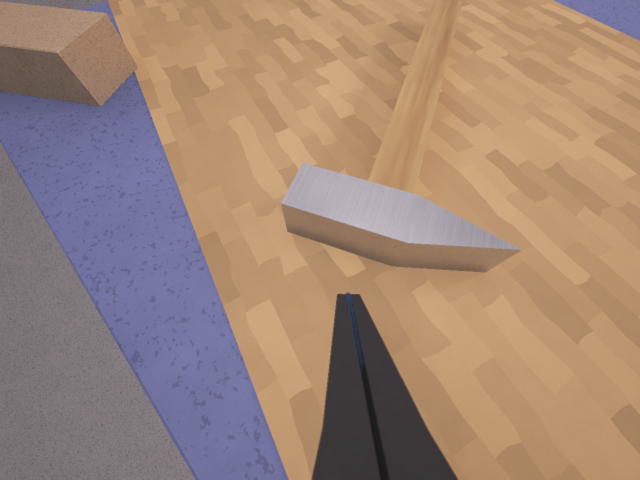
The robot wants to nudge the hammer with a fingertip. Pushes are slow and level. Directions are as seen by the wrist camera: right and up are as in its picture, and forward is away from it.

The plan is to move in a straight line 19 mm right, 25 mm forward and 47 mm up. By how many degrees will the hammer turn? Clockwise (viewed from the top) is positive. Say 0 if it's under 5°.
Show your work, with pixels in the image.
The push goes from (347, 299) to (379, 199).
In the image, it goes mostly up.
The center of mass is at (380, 197). Projected to the push's height, it's at (383, 187).
The push's line passes through the center of mass.
Pushing up, through the center of mass, slides it with almost no turn.
Answer: 0
